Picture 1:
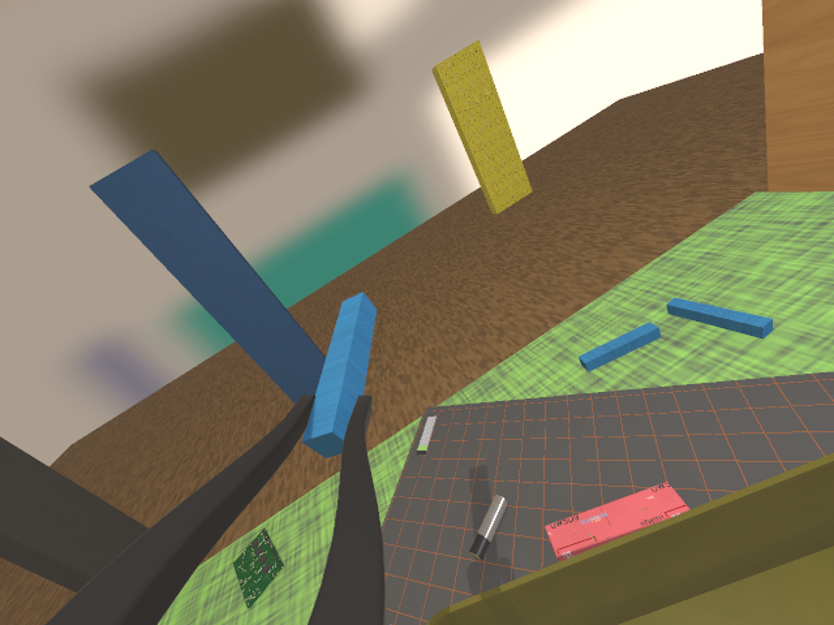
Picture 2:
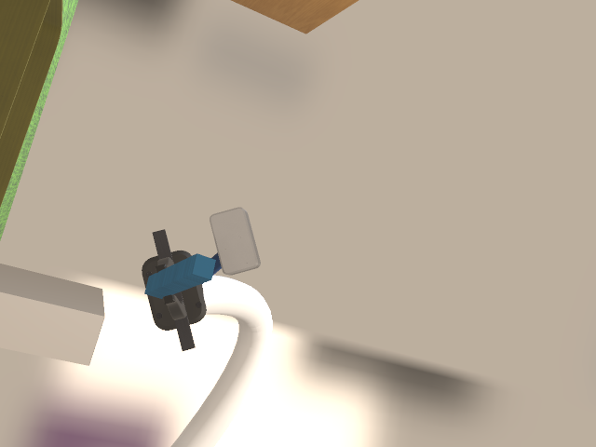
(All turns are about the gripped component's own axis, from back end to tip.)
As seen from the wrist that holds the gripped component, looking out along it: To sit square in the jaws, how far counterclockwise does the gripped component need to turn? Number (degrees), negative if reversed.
-29
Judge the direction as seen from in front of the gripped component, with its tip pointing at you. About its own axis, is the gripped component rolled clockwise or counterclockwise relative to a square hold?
clockwise
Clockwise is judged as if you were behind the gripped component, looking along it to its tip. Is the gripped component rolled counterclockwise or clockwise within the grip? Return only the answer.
counterclockwise
